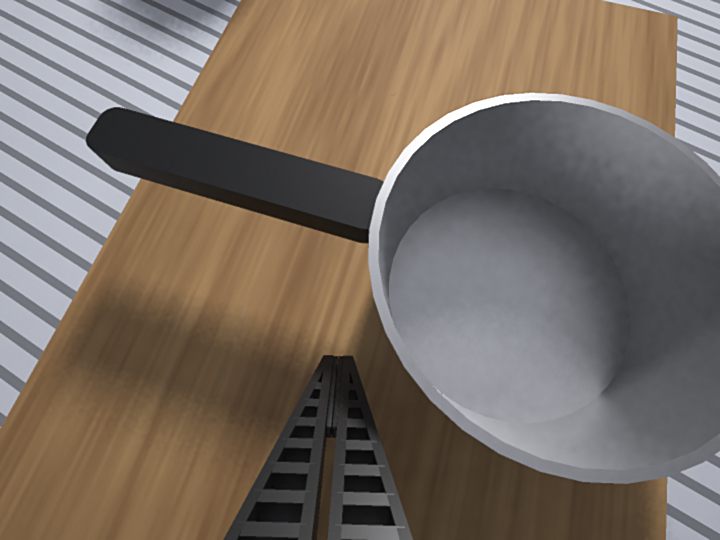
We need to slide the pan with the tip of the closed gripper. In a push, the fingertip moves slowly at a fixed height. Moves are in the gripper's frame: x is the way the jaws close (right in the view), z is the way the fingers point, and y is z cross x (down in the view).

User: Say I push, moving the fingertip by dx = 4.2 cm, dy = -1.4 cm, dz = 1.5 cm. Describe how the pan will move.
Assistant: It slides along with almost no turn.

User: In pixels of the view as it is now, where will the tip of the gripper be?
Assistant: (431, 317)

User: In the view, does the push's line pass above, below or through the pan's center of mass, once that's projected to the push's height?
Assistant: Through it
